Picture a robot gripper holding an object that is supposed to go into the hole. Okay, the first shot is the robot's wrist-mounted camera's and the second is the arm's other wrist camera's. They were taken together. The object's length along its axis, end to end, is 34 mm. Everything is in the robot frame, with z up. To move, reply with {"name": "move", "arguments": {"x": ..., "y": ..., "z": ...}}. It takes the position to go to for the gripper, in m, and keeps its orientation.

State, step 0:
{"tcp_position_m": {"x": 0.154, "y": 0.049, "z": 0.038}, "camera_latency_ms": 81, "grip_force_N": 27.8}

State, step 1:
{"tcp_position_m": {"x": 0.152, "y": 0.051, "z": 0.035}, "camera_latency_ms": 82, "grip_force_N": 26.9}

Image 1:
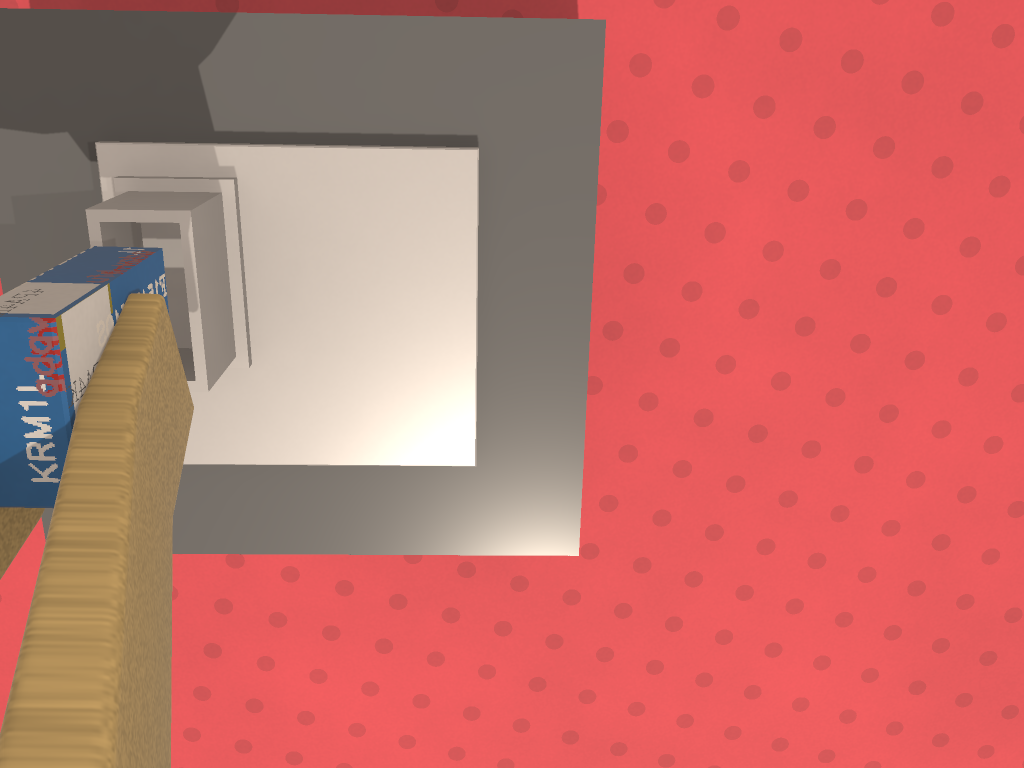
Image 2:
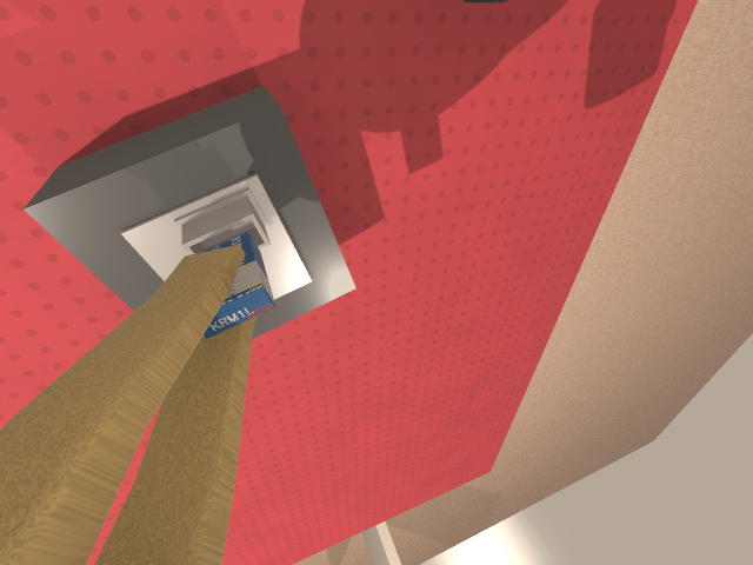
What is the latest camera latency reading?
82 ms

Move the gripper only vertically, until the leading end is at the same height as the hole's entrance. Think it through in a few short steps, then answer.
Now at {"x": 0.152, "y": 0.051, "z": 0.035}
Move by {"x": 0.000, "y": 0.000, "z": -0.005}
x: 0.152 + 0.000 = 0.152
y: 0.051 + 0.000 = 0.051
z: 0.035 - 0.005 = 0.030
Final answer: {"name": "move", "arguments": {"x": 0.152, "y": 0.051, "z": 0.030}}
